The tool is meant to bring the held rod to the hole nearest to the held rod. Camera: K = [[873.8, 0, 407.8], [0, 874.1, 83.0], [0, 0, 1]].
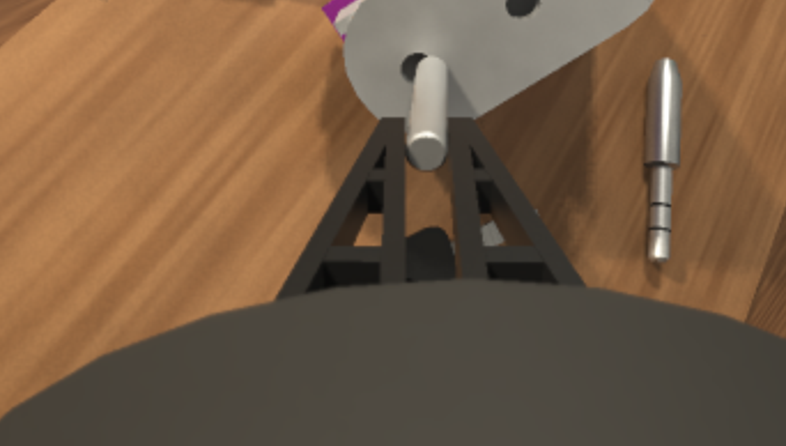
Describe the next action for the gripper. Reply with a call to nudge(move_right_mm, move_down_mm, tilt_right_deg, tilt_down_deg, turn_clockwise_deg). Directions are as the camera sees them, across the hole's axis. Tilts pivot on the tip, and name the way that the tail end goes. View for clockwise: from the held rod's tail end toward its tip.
nudge(-3.0, 0.0, 3, 0, 0)
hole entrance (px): (417, 69)
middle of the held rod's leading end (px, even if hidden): (431, 70)
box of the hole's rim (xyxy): [400, 52, 434, 86]
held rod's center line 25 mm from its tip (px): (429, 102)
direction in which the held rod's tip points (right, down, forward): [0.04, -0.25, 0.97]
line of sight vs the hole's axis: 13°
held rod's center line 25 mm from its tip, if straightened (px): (435, 101)
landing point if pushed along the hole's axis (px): (431, 69)
